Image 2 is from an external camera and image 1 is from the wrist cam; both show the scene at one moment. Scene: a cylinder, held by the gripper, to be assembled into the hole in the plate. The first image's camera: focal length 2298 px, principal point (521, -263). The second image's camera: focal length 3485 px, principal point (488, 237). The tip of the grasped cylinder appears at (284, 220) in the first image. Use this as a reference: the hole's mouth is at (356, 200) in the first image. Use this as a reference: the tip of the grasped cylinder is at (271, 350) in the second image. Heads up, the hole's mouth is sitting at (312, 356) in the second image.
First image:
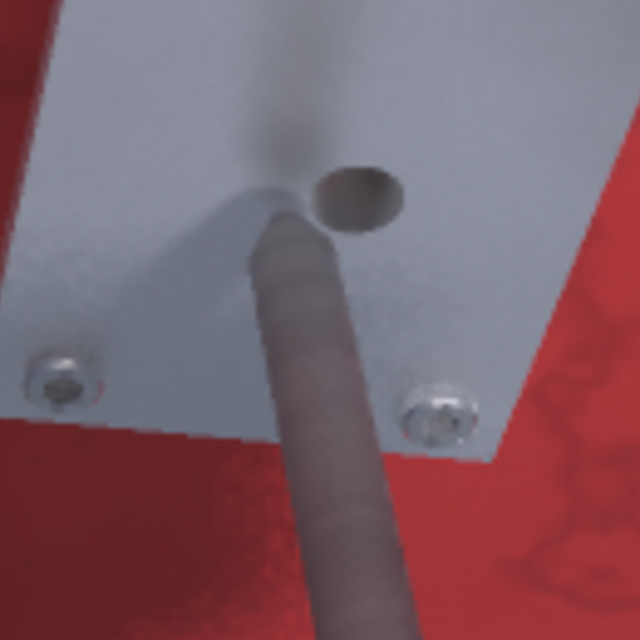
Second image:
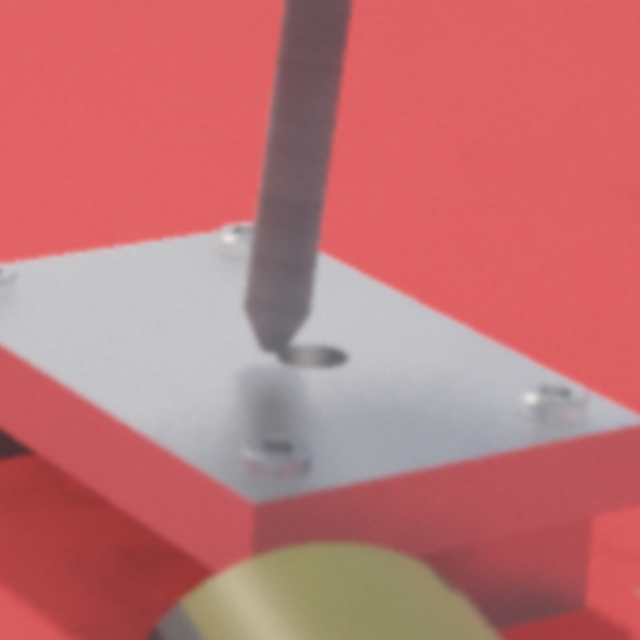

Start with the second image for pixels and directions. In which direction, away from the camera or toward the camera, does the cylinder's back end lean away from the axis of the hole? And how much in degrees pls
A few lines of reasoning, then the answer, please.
If it were straight, the cylinder would be seen about 70° from end-on
It's seen about 76° from end-on
Its back end leans 76 - 70 = 6° away from the camera, so its tip points toward the camera
So: away, 6°
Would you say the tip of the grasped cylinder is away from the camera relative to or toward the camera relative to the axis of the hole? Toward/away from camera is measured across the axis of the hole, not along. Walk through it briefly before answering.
The second image: tip at (271, 350), hole at (312, 356)
The first image: tip at (284, 220), hole at (356, 200)
Let g be the gap along the axis, d the offset away from the second image's camera, and s the offset to the right in the second image
s ≈ -3.4 mm
In the second image it looks 0.3 mm out along the axis: 0.94 g + 0.34 d = 0.3
In the first image it looks -4.8 mm across the axis (right is positive): 0.75 d + 0.66 s = -4.8
Solving: g = 1.6 mm, d = -3.4 mm
So: toward
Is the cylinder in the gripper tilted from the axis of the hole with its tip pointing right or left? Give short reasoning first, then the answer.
Tip at (271, 350)
20 mm back along its center line: (302, 117)
If it were straight, that would be at (281, 120)
The difference has a component of 21.4 px right
At about 12.28 px/mm, that's 21.4 / 12.28 = 1.7 mm
Its back end leans asin(1.7 / 20) = 5° that way, so its tip points left
So: left
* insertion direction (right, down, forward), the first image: [-0.10, -0.58, 0.81]
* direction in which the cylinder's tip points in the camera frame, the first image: [-0.23, -0.56, 0.79]
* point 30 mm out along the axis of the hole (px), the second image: (328, 12)
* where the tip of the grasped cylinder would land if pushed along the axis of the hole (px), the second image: (270, 368)
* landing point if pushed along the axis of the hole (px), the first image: (283, 202)
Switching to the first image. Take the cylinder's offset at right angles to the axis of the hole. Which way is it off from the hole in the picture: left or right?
Left
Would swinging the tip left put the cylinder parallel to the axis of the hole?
no
